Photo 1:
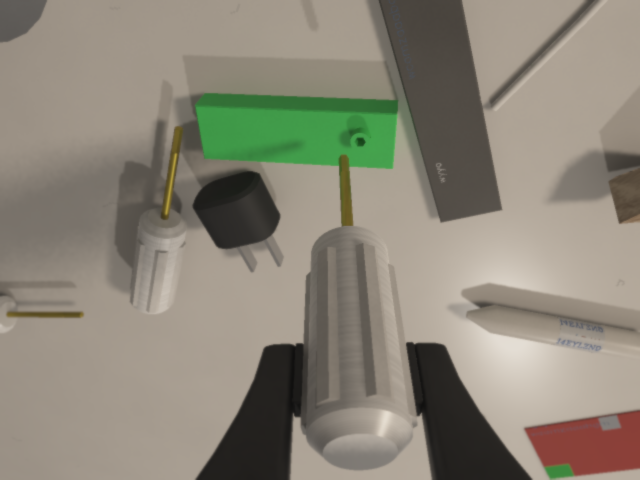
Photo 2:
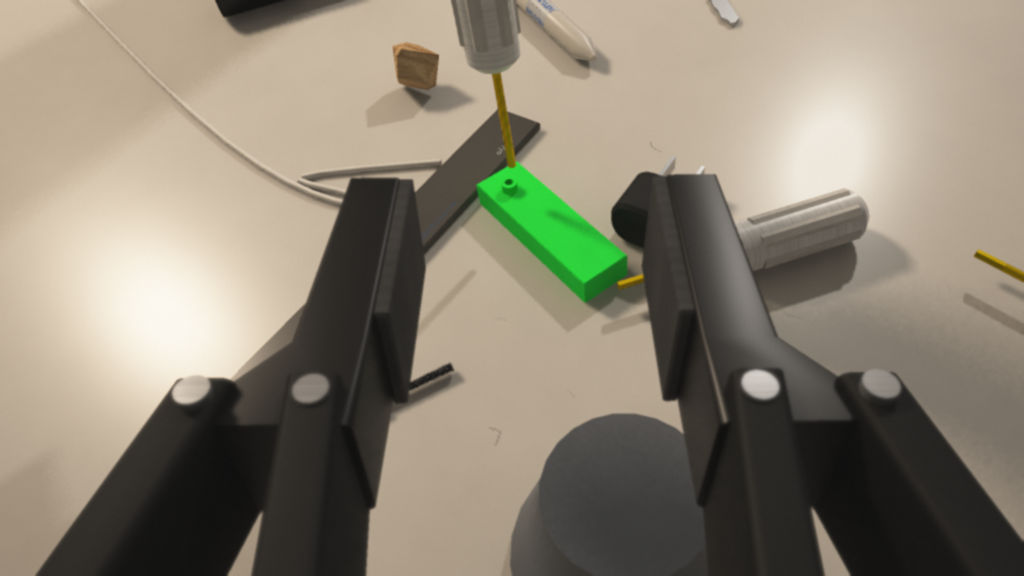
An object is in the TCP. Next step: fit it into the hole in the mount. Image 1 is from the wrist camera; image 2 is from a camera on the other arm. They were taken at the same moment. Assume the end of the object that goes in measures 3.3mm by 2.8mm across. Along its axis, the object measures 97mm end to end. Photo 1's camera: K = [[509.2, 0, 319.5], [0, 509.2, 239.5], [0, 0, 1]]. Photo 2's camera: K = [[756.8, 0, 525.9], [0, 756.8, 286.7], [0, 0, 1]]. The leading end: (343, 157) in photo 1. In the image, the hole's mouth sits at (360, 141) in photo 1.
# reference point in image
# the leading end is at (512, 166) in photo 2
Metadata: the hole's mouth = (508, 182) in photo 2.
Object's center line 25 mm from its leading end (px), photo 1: (346, 205)
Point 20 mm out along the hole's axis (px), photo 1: (355, 172)
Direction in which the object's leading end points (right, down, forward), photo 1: [0.01, -0.65, 0.76]
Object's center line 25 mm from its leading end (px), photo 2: (502, 109)
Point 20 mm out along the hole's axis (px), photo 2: (503, 144)
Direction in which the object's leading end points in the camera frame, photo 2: [0.13, 0.71, 0.69]
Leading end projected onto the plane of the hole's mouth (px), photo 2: (515, 187)
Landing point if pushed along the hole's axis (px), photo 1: (347, 141)

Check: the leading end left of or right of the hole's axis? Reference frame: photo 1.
Left

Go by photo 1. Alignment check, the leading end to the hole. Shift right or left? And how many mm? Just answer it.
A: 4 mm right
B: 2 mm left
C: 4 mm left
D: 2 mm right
A

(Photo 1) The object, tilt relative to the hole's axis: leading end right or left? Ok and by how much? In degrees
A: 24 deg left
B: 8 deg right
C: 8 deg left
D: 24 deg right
C

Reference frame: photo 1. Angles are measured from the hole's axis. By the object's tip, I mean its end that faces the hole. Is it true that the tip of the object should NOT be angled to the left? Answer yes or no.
yes

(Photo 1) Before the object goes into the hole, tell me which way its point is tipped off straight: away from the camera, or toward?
Toward

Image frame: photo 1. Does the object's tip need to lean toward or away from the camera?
It needs to lean away from the camera.

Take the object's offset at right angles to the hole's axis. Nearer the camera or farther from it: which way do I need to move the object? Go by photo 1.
Nearer the camera.

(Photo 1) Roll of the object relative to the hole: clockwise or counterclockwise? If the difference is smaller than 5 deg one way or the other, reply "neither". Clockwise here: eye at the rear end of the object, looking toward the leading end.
neither

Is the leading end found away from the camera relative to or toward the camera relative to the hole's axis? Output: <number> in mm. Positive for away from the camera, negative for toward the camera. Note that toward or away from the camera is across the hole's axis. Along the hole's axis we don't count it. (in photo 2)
-4

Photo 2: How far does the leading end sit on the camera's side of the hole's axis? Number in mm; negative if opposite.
4
